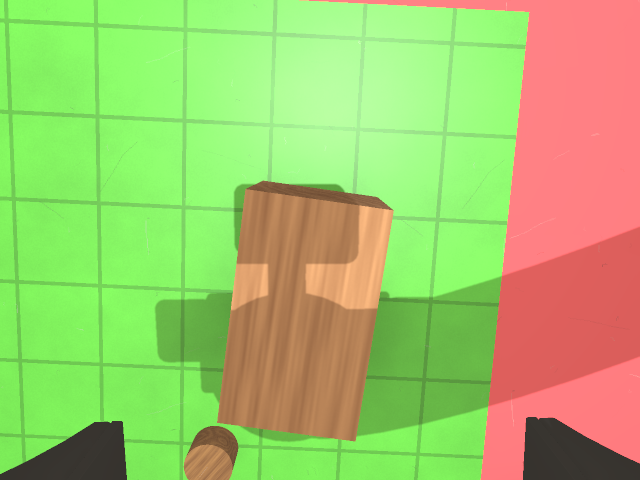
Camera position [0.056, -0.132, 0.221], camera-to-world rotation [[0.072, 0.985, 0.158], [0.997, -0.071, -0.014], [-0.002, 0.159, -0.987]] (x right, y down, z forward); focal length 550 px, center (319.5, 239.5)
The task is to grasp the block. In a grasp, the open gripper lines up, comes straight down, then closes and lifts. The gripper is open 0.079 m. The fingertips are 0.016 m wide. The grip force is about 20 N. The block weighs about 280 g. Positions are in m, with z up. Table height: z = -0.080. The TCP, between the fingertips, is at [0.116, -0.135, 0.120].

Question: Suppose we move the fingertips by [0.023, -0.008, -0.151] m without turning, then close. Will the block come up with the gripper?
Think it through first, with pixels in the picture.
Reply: Open fingertips: [225, 329] and [391, 327]
Their height above the table: 0.049 m
Way in: clear.
The fingers overlap it by 0.021 m from their tips.
Width at the pads: 0.065 m
Once gripped, the pads press on it about 5° from head-on.
Weight: about 280 g
Center of mass: [304, 298], 0.011 m horizontally from the middle of where it's gripped
The pads can hold that.
Answer: Yes
